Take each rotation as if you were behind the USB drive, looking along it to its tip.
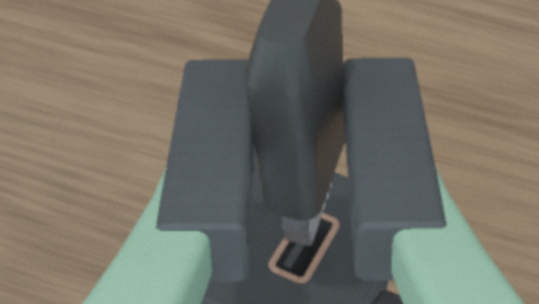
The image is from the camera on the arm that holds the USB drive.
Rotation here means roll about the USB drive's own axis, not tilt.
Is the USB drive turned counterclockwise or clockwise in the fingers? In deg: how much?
clockwise, 18°
